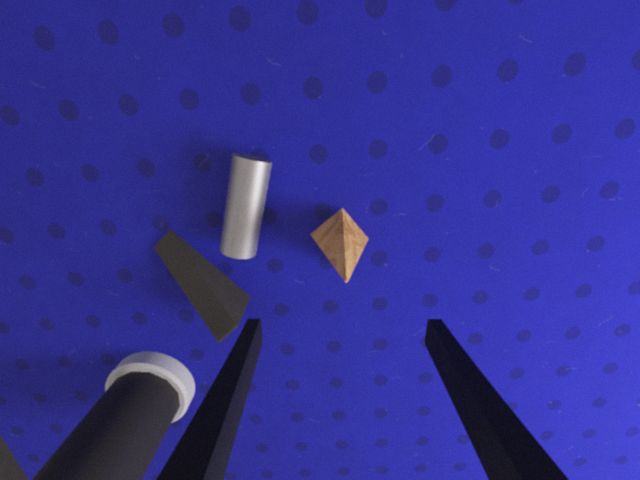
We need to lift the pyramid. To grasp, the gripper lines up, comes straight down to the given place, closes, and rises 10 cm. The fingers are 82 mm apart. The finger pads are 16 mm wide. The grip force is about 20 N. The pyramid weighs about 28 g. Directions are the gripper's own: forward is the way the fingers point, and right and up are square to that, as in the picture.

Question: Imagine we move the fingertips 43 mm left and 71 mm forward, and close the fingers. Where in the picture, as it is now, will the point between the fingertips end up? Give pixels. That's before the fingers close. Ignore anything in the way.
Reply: (278, 268)

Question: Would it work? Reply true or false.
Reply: false

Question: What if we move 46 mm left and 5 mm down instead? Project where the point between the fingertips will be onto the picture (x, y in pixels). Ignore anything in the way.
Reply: (252, 338)

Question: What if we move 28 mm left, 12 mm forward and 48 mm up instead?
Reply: (286, 230)
